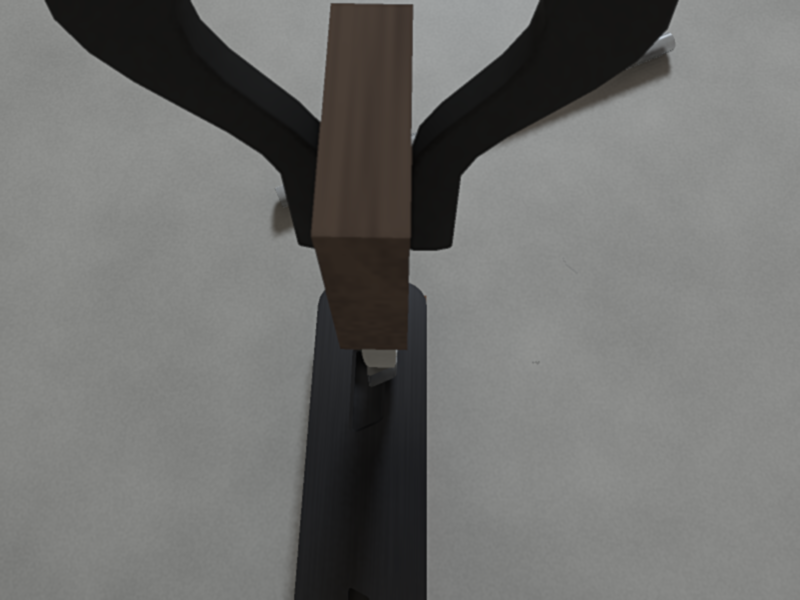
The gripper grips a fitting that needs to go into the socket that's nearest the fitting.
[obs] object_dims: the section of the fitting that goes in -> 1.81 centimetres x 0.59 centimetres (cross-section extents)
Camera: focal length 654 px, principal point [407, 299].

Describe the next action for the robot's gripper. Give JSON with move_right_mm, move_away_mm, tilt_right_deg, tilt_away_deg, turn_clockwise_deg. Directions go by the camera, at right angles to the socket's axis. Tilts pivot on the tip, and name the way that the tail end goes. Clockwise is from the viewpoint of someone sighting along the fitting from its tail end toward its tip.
{"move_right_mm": -4.5, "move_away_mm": -7.4, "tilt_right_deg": 0, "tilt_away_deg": 2, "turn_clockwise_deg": 0}
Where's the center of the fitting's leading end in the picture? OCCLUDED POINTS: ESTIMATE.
[384, 348]
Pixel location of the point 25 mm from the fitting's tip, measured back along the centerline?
[380, 303]
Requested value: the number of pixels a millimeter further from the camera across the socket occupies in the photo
4.3
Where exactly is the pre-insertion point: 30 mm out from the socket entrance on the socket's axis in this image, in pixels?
[360, 336]
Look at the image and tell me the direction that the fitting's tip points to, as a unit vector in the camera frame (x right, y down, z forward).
[-0.01, 0.40, 0.92]
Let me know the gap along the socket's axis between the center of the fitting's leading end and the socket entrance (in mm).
4.3
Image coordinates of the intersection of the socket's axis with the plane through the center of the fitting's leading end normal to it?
[366, 382]
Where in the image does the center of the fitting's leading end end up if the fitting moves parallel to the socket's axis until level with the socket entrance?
[384, 355]
